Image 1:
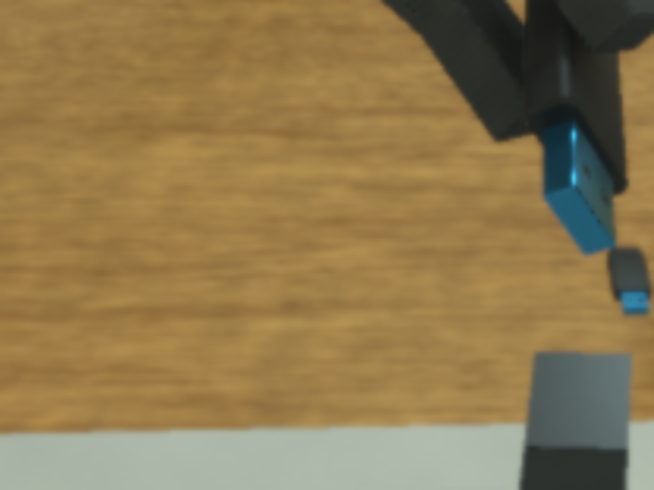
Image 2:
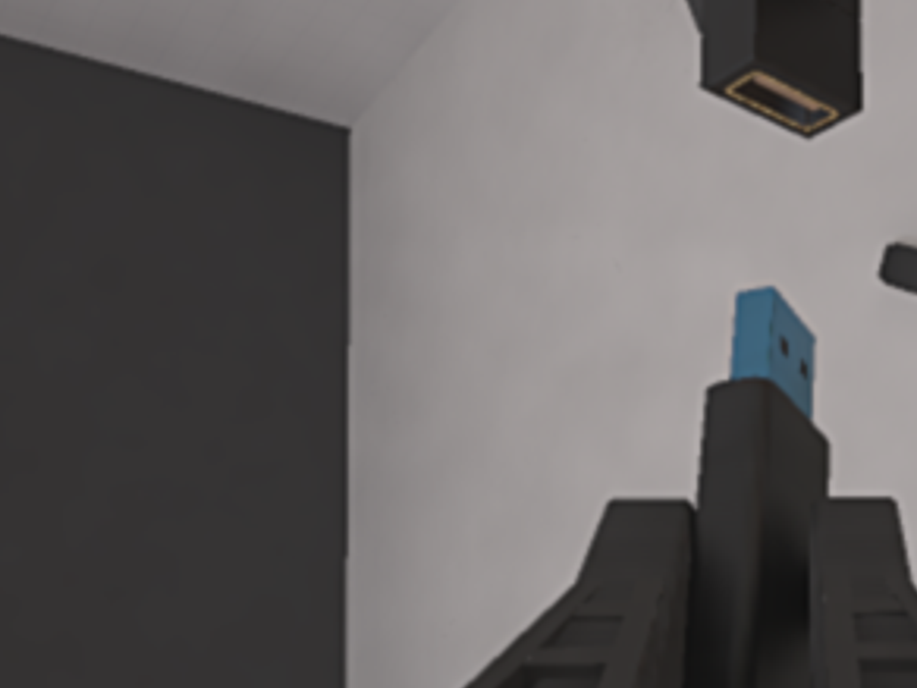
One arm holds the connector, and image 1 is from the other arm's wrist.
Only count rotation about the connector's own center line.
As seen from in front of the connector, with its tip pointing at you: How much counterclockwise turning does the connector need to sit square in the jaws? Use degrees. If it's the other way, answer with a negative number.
+22
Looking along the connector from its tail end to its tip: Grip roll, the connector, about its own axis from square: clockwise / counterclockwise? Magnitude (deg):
22° counterclockwise
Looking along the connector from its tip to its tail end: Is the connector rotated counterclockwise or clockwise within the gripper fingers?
clockwise
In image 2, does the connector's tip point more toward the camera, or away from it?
away
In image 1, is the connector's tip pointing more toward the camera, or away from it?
toward
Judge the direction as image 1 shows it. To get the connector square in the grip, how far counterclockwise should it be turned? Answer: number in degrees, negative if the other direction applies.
+22
